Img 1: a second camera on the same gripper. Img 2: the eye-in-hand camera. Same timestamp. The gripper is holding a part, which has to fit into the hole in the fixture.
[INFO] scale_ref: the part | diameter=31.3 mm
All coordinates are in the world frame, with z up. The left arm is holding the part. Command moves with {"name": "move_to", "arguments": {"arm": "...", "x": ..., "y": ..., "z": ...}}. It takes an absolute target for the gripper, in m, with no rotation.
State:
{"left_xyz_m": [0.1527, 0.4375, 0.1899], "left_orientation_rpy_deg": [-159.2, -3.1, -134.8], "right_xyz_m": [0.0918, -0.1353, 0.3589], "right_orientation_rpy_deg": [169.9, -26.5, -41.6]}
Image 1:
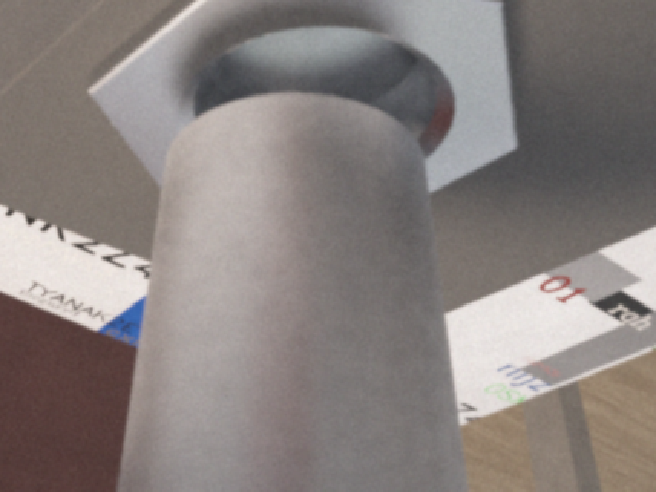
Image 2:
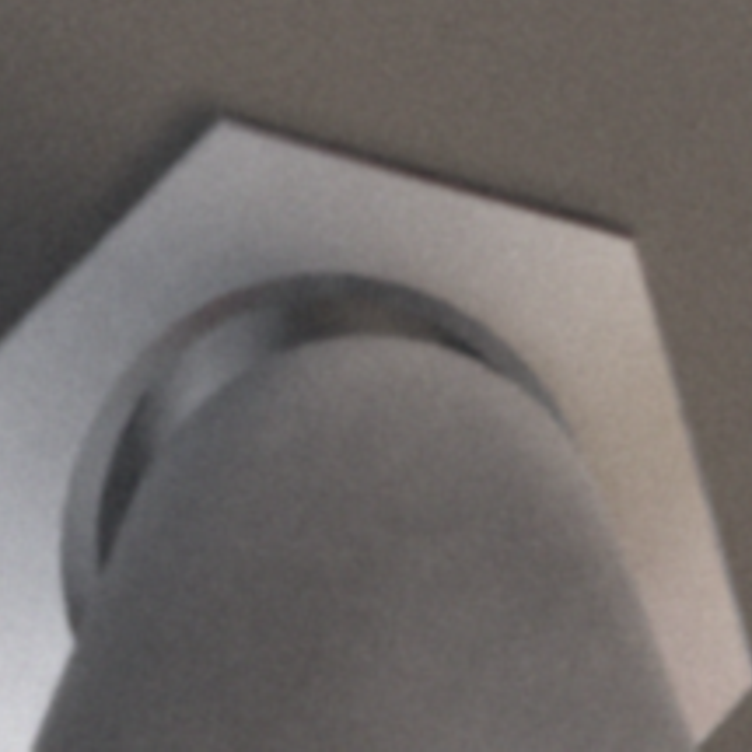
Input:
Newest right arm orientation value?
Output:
[169.9, -26.5, -41.6]
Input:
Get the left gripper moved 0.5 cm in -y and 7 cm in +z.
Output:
{"name": "move_to", "arguments": {"arm": "left", "x": 0.1527, "y": 0.4325, "z": 0.2599}}
